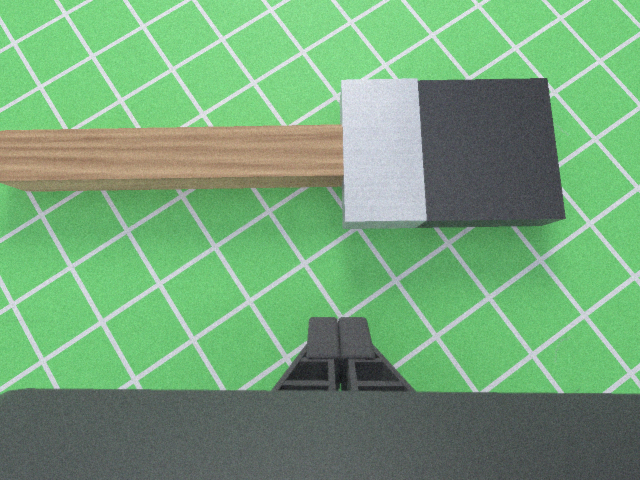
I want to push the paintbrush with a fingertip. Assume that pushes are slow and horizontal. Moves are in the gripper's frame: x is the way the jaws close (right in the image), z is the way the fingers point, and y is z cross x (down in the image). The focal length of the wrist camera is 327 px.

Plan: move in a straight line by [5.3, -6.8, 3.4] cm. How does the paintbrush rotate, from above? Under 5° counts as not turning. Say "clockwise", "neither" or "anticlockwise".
anticlockwise
